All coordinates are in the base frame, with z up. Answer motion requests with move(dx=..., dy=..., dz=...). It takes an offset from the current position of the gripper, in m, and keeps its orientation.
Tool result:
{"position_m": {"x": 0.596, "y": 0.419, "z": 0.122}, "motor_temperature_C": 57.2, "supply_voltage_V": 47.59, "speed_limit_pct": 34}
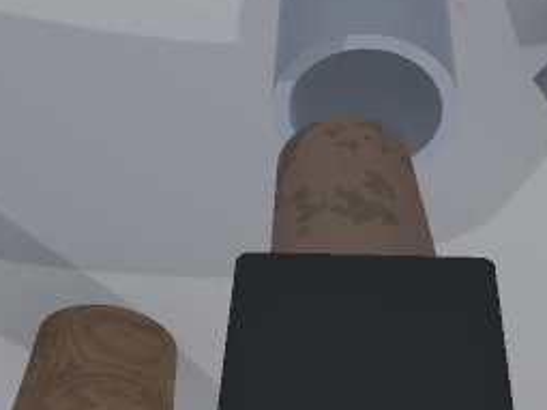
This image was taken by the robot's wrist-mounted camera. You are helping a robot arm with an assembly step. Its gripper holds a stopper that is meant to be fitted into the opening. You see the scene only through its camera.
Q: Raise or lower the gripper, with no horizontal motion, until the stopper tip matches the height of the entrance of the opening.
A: move(dx=0.000, dy=0.000, dz=-0.009)

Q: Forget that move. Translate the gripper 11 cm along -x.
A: move(dx=-0.110, dy=0.000, dz=0.000)

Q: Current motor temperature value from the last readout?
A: 57.2 C
